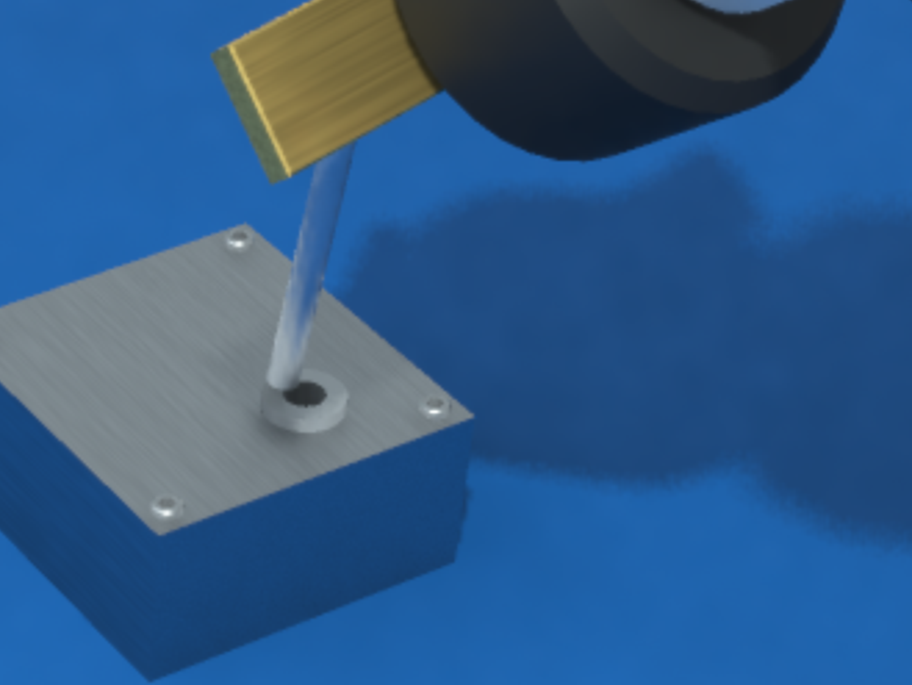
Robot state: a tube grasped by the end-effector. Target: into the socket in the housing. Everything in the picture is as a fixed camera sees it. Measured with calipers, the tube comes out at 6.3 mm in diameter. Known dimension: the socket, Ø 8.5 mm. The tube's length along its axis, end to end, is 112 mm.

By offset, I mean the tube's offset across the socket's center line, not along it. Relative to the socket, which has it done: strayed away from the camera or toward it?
away
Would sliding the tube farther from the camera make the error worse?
Yes
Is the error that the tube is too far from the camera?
Yes
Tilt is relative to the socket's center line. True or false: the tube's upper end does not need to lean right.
true
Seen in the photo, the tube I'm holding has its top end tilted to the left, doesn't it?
No
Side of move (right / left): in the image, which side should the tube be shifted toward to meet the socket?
Right
